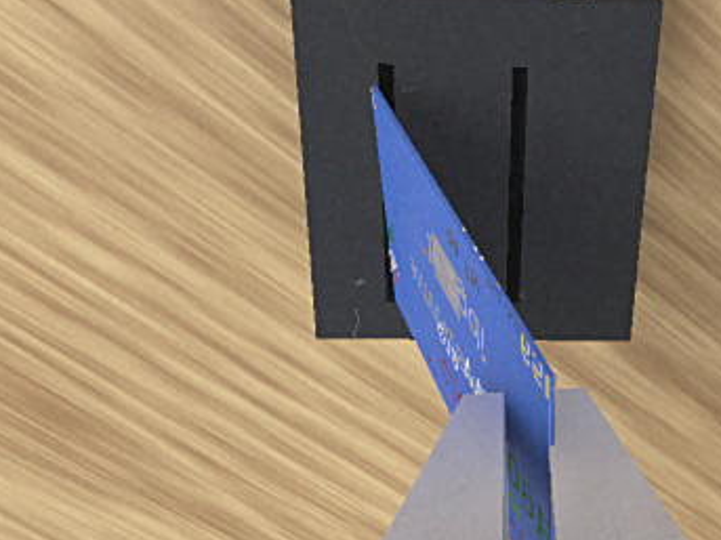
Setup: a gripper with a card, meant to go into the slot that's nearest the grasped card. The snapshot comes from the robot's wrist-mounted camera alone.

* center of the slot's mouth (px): (389, 190)
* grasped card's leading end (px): (386, 199)
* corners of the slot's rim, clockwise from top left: (377, 63), (393, 63), (400, 302), (386, 302)
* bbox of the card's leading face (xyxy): [371, 90, 398, 294]
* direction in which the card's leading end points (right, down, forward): [-0.41, -0.53, 0.74]
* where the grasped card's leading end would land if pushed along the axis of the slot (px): (388, 189)
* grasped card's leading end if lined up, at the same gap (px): (387, 200)
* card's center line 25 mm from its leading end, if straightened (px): (372, 258)
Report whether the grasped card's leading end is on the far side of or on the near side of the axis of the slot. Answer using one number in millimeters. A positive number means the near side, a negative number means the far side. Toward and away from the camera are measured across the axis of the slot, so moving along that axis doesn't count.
+0.1
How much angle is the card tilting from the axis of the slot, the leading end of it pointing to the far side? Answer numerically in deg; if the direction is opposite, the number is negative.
-2
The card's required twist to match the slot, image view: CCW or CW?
CW
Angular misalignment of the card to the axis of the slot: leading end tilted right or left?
left
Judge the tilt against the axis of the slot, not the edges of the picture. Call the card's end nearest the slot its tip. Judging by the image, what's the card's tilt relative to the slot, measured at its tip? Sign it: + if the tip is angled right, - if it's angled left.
-23°
